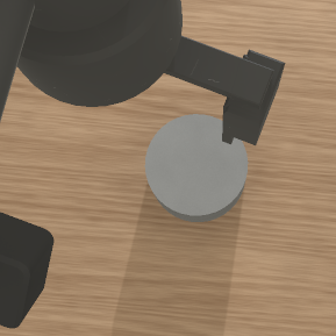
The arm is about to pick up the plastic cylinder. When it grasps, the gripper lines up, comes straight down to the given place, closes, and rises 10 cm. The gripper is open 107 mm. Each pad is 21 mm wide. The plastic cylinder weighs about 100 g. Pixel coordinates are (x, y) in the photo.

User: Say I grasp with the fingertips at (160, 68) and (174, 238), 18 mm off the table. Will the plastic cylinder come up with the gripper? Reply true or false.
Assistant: true
